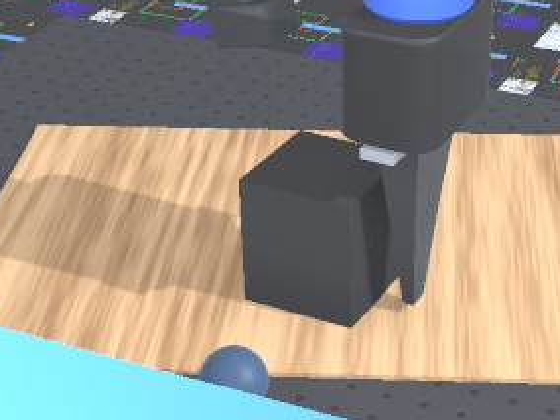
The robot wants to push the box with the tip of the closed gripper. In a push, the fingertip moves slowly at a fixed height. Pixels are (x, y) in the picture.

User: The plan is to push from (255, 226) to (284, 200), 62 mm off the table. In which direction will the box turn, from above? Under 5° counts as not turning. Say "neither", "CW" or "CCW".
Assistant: CW
